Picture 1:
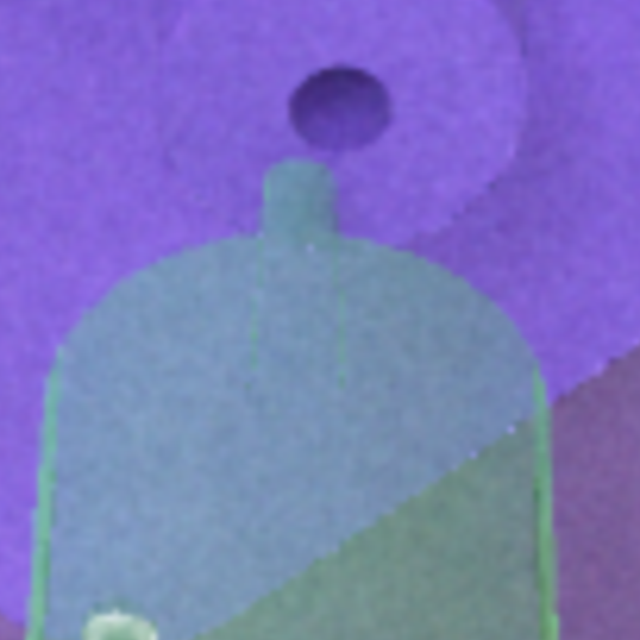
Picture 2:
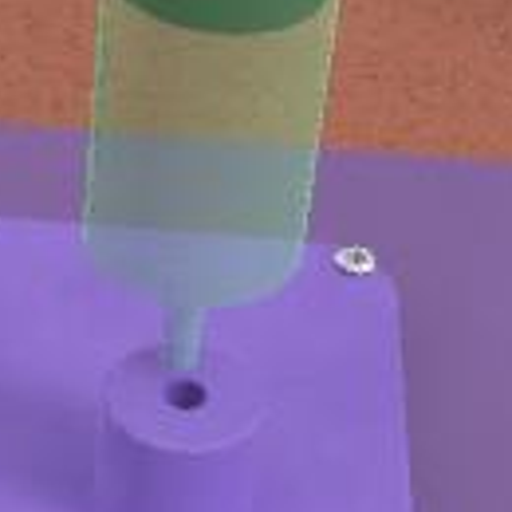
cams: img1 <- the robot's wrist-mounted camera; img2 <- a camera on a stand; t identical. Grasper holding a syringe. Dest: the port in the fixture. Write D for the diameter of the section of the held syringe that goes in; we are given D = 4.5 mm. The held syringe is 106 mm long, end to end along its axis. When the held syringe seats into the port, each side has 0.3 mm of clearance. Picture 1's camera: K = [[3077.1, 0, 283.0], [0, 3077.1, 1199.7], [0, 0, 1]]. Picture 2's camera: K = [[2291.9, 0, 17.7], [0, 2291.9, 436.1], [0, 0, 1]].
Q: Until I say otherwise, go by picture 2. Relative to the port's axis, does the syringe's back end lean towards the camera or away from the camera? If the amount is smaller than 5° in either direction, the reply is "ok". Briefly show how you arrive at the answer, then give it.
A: Tip at (179, 359)
30 mm back along its center line: (204, 135)
If it were straight, that would be at (204, 138)
The difference has a component of 3.3 px away from the camera
At about 5.35 px/mm, that's 3.3 / 5.35 = 0.6 mm
Its back end leans asin(0.6 / 30) = 1° that way, so its tip points towards the camera
Answer: ok
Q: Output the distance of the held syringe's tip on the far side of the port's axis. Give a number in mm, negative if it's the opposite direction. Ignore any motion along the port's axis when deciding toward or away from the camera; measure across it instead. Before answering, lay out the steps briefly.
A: Picture 2: tip at (179, 359), port at (184, 394)
Picture 1: tip at (299, 187), port at (340, 110)
Let g be the gap along the axis, d the offset away from picture 2's camera, and s the offset to the right in picture 2
s ≈ -0.9 mm
In picture 2 it looks 3.8 mm out along the axis: 0.76 g + 0.64 d = 3.8
In picture 1 it looks -2.1 mm across the axis (right is positive): -0.76 d - 0.64 s = -2.1
Solving: g = 2.0 mm, d = 3.5 mm
Answer: 3.5
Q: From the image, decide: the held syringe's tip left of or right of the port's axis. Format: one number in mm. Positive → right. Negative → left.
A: -0.9
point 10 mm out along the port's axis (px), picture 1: (342, 249)
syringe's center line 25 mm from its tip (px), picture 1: (293, 565)
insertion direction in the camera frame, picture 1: [0.00, -0.85, 0.52]
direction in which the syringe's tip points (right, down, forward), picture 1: [0.01, -0.86, 0.51]
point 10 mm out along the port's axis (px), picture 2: (192, 325)
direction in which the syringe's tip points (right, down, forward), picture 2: [-0.04, 0.76, 0.65]
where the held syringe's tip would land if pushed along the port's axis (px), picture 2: (178, 373)
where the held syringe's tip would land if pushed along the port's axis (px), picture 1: (299, 159)
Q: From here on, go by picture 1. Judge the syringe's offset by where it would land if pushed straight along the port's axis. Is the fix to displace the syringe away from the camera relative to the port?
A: No
